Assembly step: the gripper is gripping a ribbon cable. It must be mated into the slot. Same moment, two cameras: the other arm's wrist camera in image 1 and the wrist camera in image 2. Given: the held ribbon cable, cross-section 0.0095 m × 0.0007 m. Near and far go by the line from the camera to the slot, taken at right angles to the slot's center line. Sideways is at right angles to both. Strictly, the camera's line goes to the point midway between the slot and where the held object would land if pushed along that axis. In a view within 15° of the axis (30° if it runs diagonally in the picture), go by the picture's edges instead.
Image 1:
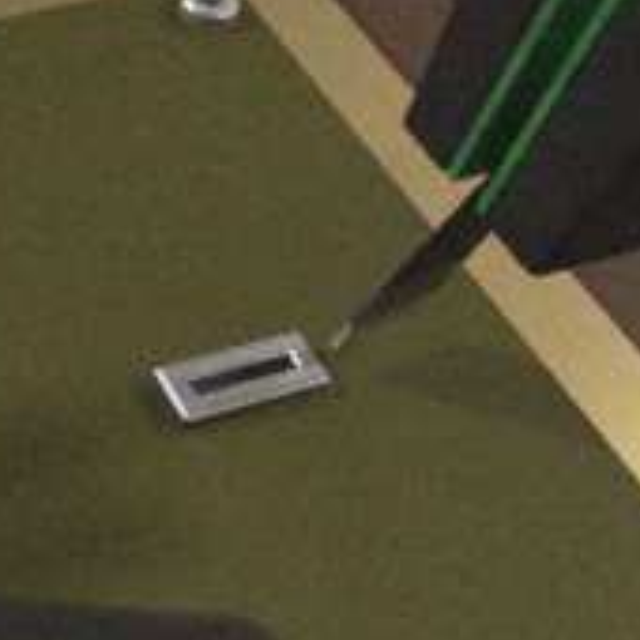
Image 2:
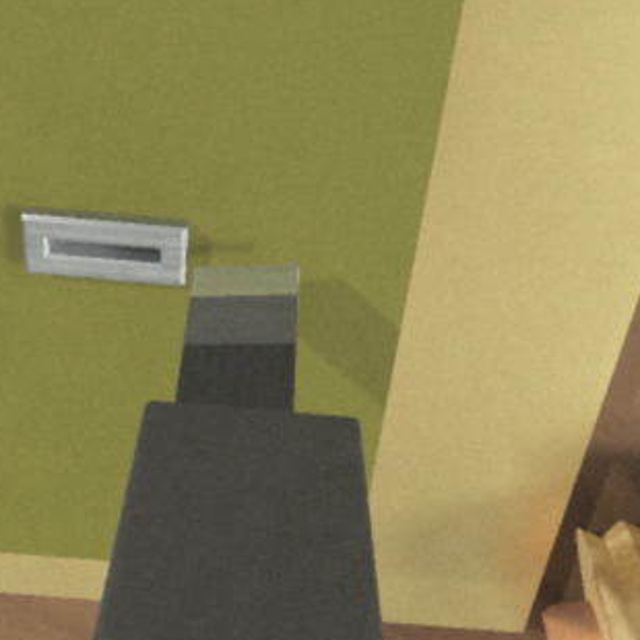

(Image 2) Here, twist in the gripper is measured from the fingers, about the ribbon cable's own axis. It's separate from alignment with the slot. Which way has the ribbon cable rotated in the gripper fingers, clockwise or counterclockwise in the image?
Counterclockwise
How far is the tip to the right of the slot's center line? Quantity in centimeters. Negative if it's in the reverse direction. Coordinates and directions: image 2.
+1.3
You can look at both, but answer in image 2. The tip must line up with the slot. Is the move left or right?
left
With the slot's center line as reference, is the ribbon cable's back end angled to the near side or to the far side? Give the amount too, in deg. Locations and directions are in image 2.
10° to the far side
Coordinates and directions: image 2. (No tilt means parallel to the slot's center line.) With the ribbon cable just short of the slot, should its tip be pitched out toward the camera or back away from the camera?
Back away from the camera
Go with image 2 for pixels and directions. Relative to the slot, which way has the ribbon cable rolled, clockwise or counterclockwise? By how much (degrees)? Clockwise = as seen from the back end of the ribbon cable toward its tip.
9° counterclockwise
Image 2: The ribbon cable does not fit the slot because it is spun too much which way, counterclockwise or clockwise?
counterclockwise
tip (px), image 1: (372, 327)
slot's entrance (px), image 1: (243, 372)
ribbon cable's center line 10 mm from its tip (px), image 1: (426, 271)
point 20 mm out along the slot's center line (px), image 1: (320, 219)
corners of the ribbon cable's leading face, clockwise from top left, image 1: (329, 343), (410, 305), (415, 311), (333, 349)
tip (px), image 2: (246, 269)
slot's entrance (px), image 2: (104, 252)
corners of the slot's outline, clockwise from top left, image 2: (47, 240), (160, 250), (160, 265), (47, 255)
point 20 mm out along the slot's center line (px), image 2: (62, 381)
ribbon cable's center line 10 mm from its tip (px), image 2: (239, 346)
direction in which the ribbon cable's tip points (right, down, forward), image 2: [0.05, -0.71, 0.70]
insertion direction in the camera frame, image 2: [0.03, -0.58, 0.82]
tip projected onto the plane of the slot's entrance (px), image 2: (247, 262)
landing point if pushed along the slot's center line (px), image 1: (367, 335)
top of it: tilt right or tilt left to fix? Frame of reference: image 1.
left
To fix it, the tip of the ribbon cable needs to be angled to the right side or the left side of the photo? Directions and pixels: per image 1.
It needs to be angled to the right side.
